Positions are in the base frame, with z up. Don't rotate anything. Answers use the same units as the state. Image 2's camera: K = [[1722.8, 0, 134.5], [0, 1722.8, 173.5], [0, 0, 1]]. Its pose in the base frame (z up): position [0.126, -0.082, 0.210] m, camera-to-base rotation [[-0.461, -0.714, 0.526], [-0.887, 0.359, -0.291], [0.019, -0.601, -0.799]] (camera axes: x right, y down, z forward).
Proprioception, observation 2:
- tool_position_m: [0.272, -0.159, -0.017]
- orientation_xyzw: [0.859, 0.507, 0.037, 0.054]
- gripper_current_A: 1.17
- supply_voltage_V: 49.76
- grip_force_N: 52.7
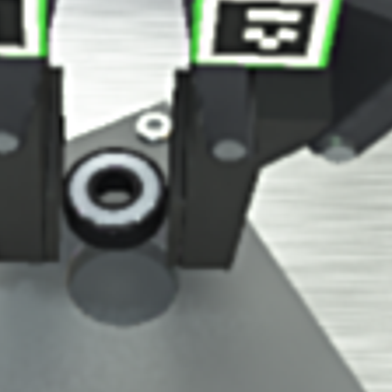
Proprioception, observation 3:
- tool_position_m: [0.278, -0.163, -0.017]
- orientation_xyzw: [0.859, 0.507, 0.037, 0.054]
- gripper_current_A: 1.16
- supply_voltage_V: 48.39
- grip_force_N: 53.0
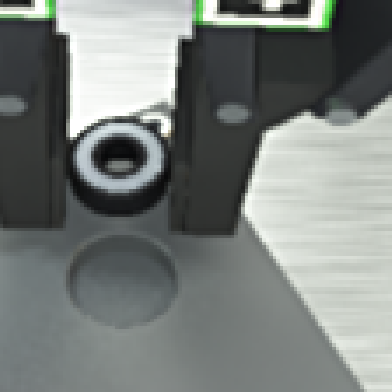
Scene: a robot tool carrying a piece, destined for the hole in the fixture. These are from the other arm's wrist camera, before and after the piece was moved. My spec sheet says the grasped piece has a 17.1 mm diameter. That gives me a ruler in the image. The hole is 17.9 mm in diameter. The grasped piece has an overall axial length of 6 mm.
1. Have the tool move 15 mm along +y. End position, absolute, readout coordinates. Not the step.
[0.278, -0.148, -0.017]
